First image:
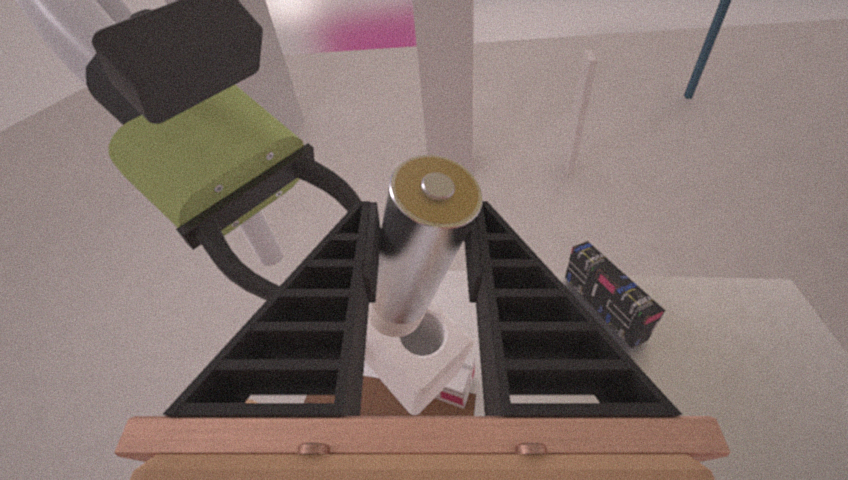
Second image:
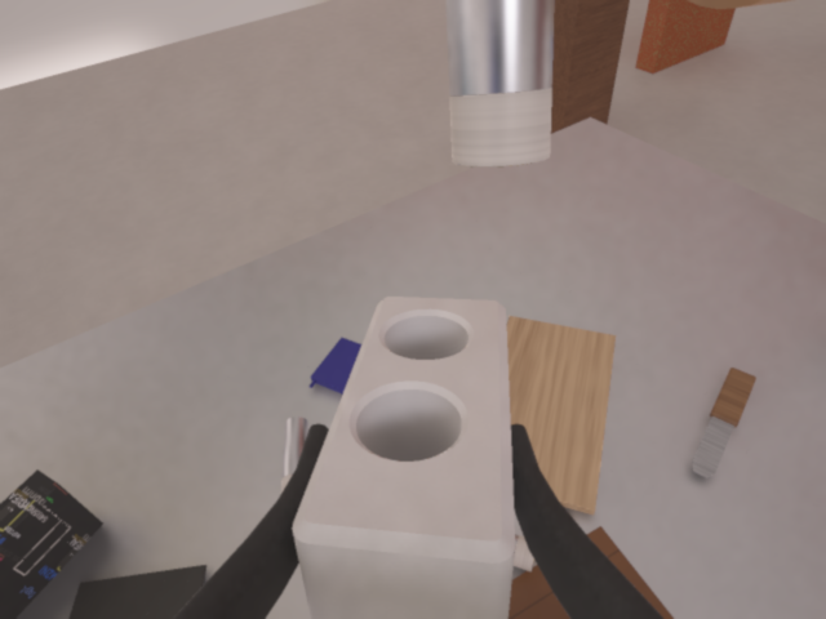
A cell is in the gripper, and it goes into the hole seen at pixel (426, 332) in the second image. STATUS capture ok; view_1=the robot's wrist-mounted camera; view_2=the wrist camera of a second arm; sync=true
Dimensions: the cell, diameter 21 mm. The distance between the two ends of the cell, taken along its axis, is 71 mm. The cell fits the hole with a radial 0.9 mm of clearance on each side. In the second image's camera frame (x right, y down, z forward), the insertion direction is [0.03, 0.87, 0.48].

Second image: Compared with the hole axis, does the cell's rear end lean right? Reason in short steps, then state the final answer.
Tip at (500, 159)
20 mm back along its center line: (499, 59)
If it were straight, that would be at (505, 59)
The difference has a component of 5.1 px left
At about 5.01 px/mm, that's 5.1 / 5.01 = 1.0 mm
Its rear end leans asin(1.0 / 20) = 3° that way, so its tip points right
So: no
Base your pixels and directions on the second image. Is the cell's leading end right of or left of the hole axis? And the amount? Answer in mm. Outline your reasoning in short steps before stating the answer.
Tip at (500, 159), hole at (426, 332)
Gap along the axis ≈ 47.0 mm
Pushed straight in, it lands at (491, 340)
Its miss has a component of 65.1 px right
Scale that way ≈ 3.79 px/mm
Offset = 65.1 / 3.79 = 17.2 mm
So: right, 17.2 mm
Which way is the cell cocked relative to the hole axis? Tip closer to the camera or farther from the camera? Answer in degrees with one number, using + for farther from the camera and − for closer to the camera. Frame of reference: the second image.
-6
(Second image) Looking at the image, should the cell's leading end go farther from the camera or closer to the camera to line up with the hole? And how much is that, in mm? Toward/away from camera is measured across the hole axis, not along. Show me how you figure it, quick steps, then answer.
The second image: tip at (500, 159), hole at (426, 332)
The first image: tip at (394, 310), hole at (422, 332)
Let g be the gap along the axis, d the offset away from the second image's camera, and s the offset to the right in the second image
s ≈ 17.2 mm
In the second image it looks 37.4 mm out along the axis: 0.85 g + 0.53 d - 0.04 s = 37.4
In the first image it looks -11.7 mm across the axis (right is positive): 0.85 d - 0.52 s = -11.7
Solving: g = 46.8 mm, d = -3.2 mm
So: farther, 3.2 mm
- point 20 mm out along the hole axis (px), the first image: (425, 315)
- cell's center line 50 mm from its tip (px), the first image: (420, 237)
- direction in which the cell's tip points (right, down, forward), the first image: [-0.19, 0.53, 0.83]
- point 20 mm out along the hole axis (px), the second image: (424, 265)
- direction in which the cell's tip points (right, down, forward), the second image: [0.07, 0.92, 0.38]
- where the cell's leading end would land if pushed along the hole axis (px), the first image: (392, 351)
